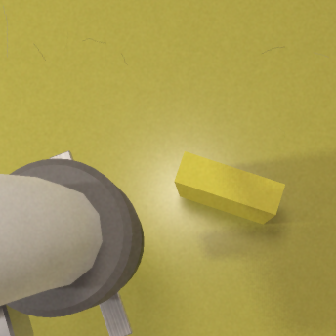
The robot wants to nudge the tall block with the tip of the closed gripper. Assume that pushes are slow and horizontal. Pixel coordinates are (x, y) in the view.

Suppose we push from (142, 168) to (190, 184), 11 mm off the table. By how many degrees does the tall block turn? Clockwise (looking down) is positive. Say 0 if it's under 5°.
0

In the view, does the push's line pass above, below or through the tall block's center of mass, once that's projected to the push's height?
Through it

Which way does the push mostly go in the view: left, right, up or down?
right
